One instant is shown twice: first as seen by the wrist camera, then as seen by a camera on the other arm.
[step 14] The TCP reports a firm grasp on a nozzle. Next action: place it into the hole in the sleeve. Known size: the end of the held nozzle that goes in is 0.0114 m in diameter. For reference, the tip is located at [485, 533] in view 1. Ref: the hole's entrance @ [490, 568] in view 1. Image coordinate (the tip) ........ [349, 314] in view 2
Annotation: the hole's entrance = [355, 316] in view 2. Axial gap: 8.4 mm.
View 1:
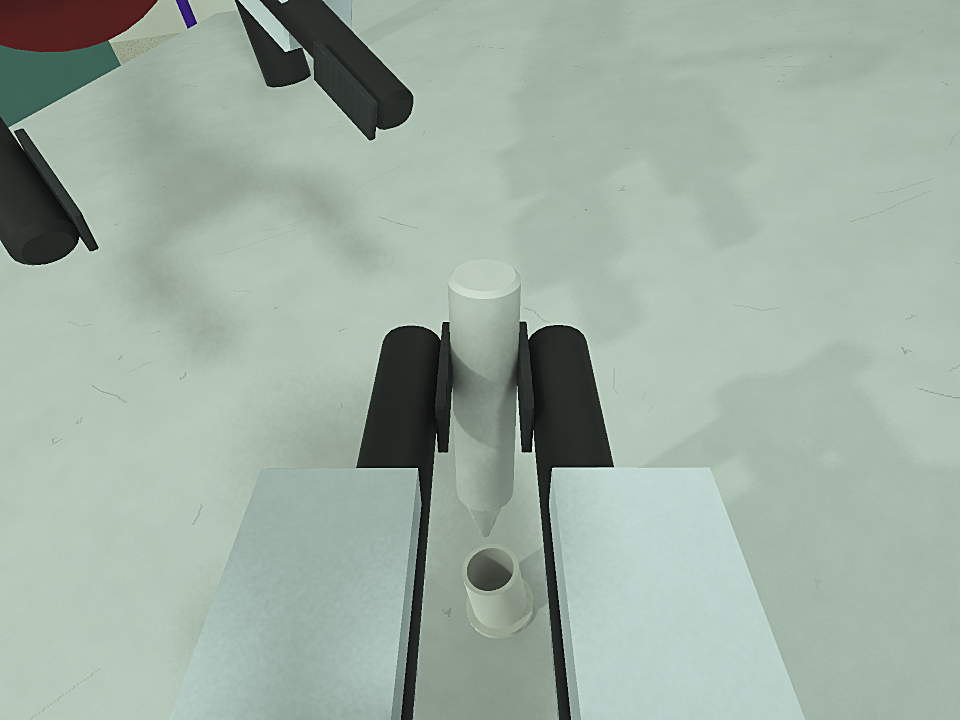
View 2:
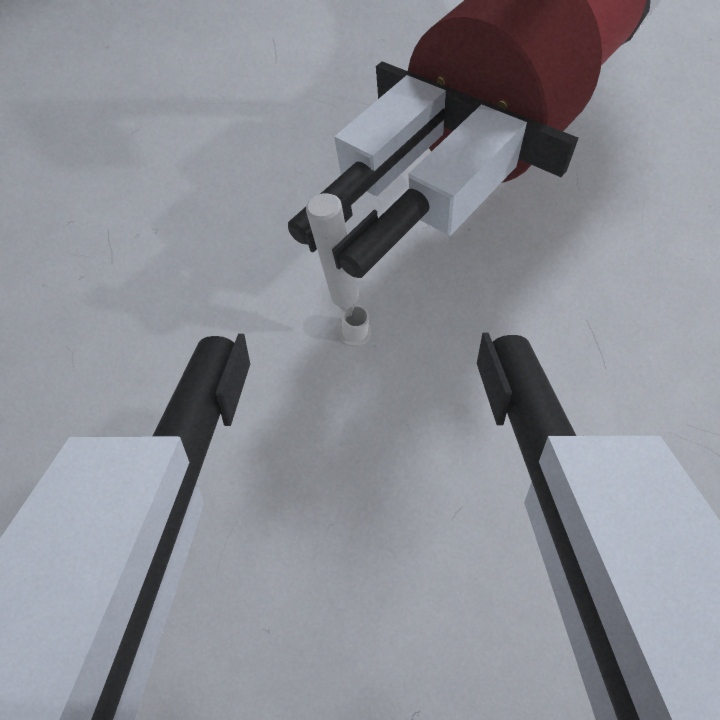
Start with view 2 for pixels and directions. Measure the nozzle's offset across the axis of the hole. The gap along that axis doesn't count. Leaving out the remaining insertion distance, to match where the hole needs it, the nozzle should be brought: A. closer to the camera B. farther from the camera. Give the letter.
B
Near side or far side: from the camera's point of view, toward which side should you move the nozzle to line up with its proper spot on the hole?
Far side
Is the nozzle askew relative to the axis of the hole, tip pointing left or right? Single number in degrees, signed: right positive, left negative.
9
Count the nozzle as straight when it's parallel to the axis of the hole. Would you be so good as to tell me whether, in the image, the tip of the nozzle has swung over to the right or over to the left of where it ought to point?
It has swung 9° over to the right.
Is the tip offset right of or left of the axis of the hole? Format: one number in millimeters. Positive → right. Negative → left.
-3.3
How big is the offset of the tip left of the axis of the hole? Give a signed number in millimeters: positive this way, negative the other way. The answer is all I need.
3.3
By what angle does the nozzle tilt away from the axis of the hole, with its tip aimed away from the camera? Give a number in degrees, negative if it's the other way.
-4
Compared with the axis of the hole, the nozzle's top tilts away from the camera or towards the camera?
Away
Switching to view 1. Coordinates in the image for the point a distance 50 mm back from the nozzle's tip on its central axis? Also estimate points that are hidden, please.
[484, 387]
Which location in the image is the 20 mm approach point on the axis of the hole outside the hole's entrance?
[477, 524]
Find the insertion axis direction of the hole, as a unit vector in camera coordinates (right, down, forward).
[0.16, 0.75, 0.64]
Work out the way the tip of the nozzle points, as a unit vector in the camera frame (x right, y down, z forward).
[0.01, 0.79, 0.61]
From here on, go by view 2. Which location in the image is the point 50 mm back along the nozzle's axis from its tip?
[334, 252]
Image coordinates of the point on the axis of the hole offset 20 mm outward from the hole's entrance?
[356, 297]
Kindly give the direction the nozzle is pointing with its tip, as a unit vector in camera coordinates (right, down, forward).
[0.11, 0.45, 0.88]
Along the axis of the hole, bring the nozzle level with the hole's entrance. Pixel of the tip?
[349, 322]
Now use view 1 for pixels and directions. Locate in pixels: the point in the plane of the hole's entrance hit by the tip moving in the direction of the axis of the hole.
[490, 551]
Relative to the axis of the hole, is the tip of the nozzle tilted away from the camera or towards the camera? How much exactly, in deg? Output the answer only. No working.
Towards, 1°
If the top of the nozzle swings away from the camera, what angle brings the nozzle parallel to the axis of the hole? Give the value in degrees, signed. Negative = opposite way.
-1
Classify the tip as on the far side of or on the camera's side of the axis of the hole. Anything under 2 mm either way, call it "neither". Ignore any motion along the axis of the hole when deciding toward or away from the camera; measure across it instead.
Far side
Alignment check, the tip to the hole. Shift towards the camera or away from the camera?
Towards
